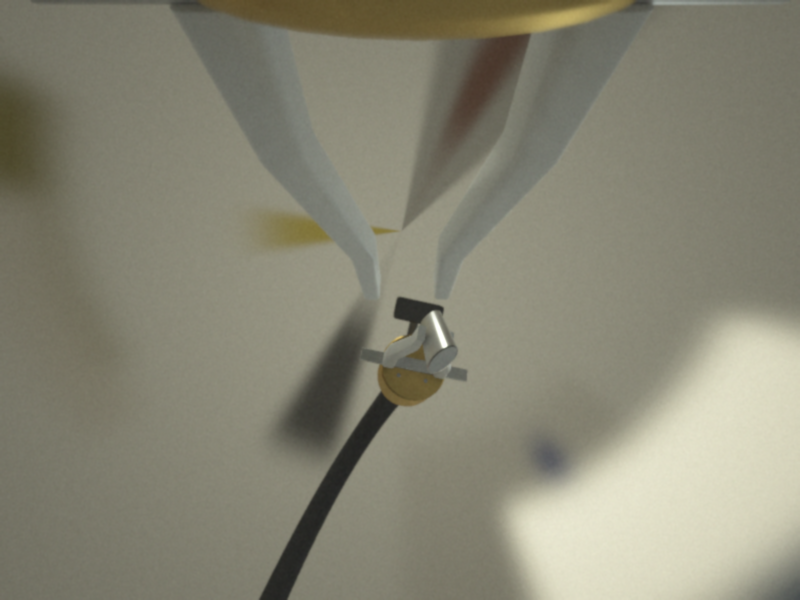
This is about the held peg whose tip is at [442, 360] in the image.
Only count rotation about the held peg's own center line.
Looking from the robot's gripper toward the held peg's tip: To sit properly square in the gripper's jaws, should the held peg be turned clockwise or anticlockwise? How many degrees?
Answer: Clockwise, 31°

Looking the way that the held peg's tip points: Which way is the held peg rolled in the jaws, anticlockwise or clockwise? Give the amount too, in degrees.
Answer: Anticlockwise, 31°

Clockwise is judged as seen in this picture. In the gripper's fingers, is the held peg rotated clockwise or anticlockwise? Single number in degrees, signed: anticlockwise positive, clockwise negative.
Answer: -31

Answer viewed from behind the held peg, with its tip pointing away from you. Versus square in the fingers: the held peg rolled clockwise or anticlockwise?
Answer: Anticlockwise
